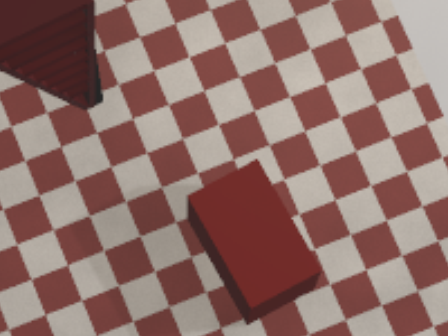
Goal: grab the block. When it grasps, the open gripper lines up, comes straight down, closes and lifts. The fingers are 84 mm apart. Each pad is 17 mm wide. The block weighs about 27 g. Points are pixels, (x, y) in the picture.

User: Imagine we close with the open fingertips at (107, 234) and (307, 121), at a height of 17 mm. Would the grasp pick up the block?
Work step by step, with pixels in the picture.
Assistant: Way in: clear.
The fingers overlap it by 6 mm from their tips.
Width at the pads: 28 mm
Once gripped, the pads press on it head-on.
Weight: about 27 g
Center of mass: (252, 243), 22 mm horizontally from the middle of where it's gripped
The pads can hold that.
Answer: Yes
